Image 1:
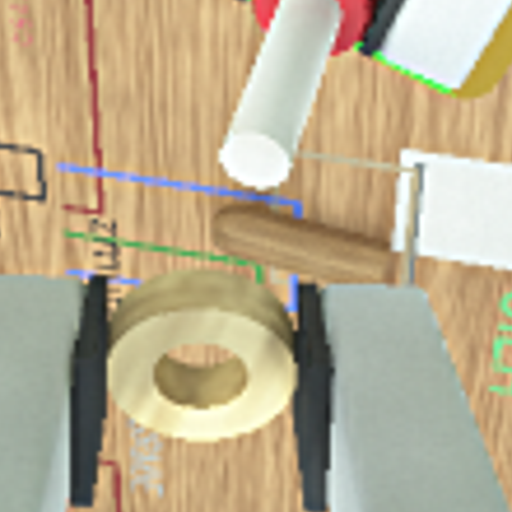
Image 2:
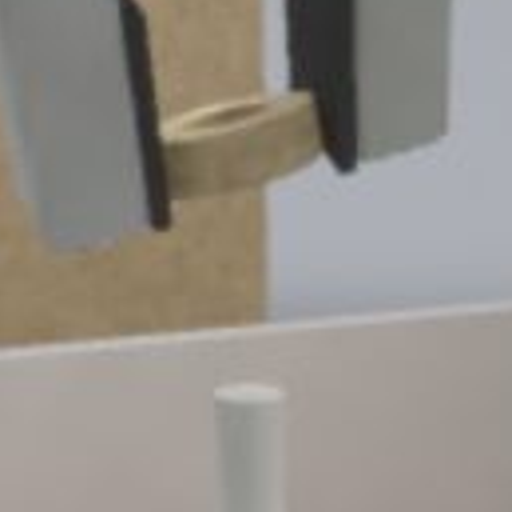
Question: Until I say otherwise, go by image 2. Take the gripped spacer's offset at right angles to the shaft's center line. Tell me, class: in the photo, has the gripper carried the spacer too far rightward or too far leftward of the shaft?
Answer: It has carried it too far leftward.
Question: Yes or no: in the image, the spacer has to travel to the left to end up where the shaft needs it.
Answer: No
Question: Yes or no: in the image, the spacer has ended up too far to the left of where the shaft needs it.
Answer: Yes
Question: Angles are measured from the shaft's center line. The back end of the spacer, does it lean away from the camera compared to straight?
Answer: No
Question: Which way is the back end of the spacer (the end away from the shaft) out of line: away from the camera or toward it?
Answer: Toward it
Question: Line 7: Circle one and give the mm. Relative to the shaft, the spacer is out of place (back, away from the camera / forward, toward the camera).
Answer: Back, away from the camera, 3 mm
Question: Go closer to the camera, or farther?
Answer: Closer.
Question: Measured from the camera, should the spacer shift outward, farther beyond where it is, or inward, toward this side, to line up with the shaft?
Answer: Inward
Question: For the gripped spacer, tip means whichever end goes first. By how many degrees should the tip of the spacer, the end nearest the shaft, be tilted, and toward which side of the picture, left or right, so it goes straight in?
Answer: 13.0° to the left
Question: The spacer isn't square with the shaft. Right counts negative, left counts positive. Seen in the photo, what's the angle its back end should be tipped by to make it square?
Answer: -13.0°
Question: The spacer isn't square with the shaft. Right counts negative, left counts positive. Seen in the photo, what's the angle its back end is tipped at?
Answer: 13.0°
